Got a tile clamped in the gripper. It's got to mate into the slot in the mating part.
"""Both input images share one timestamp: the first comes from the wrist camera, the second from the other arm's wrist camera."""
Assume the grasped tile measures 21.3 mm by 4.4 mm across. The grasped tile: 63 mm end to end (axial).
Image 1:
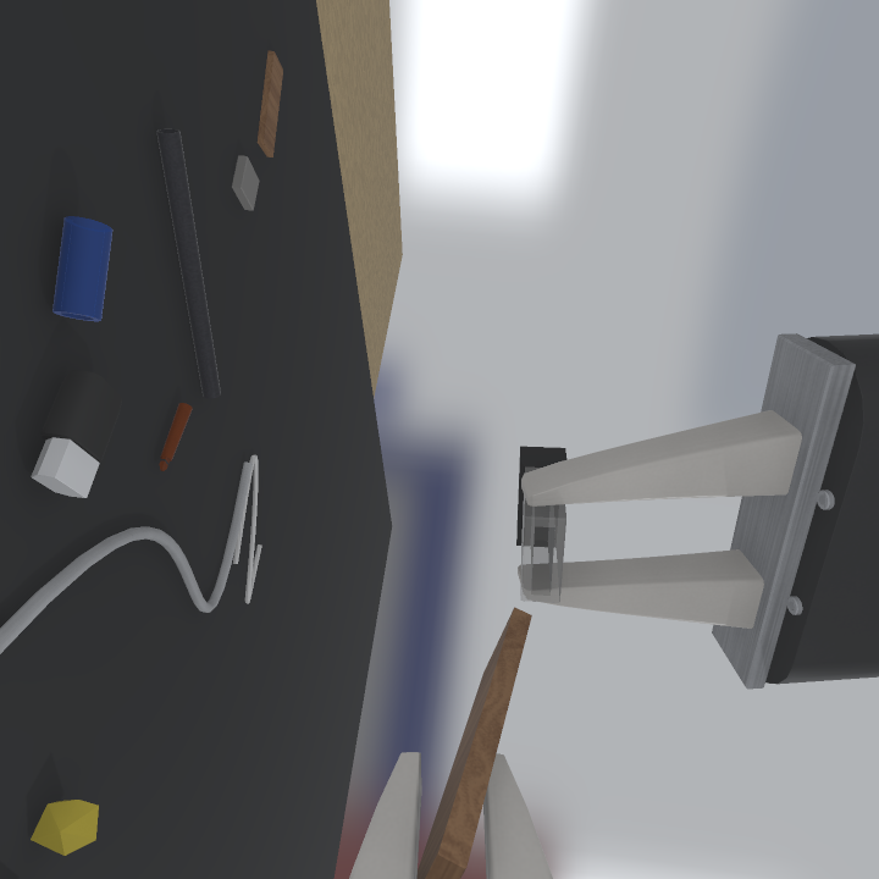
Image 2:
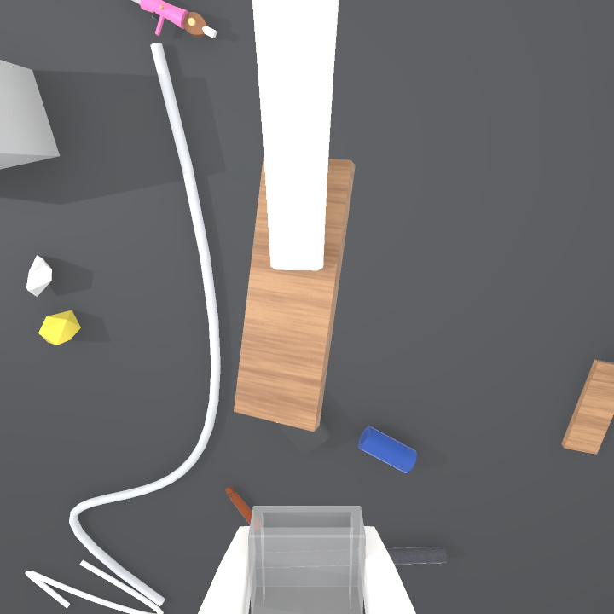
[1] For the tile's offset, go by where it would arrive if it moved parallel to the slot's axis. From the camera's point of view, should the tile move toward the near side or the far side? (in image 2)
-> Toward the near side.
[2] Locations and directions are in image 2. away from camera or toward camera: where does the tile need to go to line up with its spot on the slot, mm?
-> toward camera, 8.8 mm
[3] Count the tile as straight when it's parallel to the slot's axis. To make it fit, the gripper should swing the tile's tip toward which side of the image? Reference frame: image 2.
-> Right
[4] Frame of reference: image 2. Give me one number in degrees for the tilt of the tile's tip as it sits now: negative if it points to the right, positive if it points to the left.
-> +8°
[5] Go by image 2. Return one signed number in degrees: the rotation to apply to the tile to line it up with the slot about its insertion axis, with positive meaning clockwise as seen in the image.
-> -19
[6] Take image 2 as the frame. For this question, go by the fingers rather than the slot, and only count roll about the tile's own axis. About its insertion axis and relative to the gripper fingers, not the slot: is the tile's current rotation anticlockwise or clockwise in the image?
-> clockwise
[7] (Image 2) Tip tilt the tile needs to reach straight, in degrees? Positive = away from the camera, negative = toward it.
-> +9°
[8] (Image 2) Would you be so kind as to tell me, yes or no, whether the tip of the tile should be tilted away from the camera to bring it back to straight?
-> Yes
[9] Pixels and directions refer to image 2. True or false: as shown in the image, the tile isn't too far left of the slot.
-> False
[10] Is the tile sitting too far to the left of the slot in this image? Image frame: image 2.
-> Yes
